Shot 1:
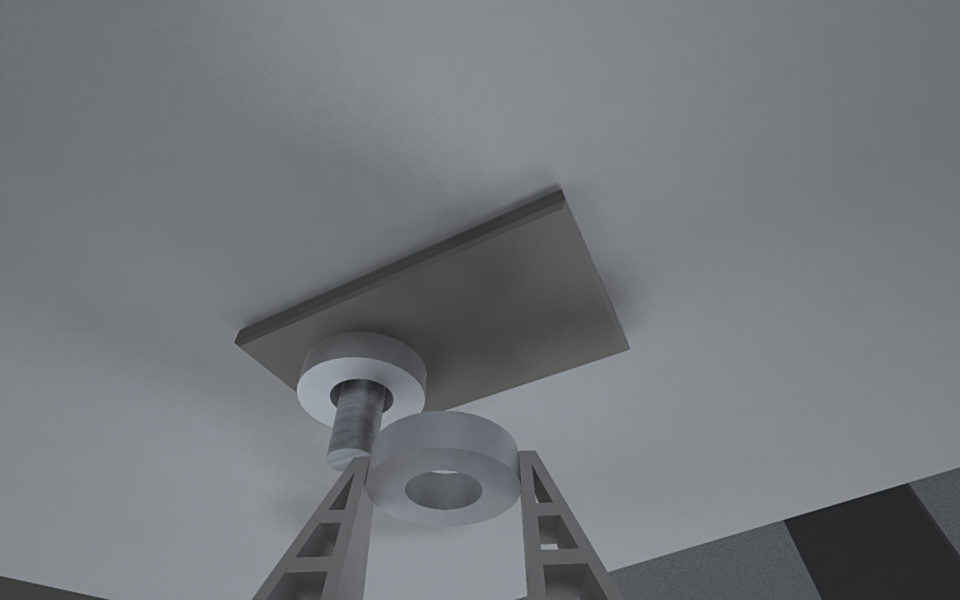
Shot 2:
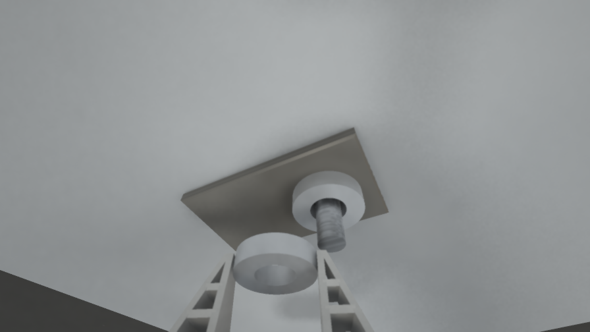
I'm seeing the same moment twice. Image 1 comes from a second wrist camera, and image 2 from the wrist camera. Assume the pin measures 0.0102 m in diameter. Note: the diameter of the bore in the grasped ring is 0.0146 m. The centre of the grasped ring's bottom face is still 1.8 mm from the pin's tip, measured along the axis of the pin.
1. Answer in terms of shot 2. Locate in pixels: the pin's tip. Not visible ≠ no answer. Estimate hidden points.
[331, 244]
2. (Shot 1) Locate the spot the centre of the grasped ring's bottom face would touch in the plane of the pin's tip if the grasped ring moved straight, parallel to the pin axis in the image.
[445, 446]
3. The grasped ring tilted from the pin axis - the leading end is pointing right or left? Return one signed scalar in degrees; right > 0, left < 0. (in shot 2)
-1
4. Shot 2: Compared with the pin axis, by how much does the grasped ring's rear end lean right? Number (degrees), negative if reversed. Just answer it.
1
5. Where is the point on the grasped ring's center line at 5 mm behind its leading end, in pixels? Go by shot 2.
[275, 268]
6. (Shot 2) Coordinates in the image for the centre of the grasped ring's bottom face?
[276, 255]
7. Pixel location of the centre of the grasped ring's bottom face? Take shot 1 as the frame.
[445, 454]
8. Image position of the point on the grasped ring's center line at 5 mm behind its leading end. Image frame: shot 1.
[444, 477]
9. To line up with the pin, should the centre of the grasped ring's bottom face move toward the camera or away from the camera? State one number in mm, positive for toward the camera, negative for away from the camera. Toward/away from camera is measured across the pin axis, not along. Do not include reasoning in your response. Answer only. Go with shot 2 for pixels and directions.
4.2
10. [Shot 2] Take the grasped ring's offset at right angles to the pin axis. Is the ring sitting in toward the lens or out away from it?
out
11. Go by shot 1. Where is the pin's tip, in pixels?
[351, 461]
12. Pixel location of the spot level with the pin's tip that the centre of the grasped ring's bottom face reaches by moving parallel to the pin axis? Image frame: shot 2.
[276, 251]
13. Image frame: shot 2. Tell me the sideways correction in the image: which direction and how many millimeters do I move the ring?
Right, 19.9 mm
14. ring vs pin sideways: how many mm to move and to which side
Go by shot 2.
19.9 mm, right
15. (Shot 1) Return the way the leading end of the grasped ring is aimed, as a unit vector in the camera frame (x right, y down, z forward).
[-0.01, -0.65, 0.76]
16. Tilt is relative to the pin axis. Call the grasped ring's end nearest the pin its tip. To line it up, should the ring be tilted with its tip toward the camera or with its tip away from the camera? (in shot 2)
Tilt it 2° with its tip away from the camera.
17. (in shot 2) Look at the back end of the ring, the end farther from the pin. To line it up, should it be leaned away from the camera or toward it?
Toward it
